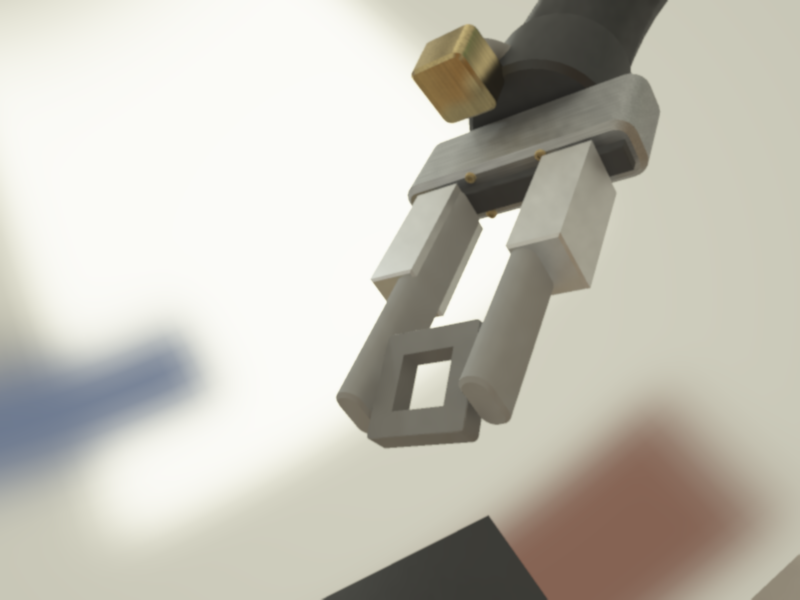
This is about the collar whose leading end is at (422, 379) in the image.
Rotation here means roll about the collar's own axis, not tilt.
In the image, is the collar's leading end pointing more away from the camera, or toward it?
Toward
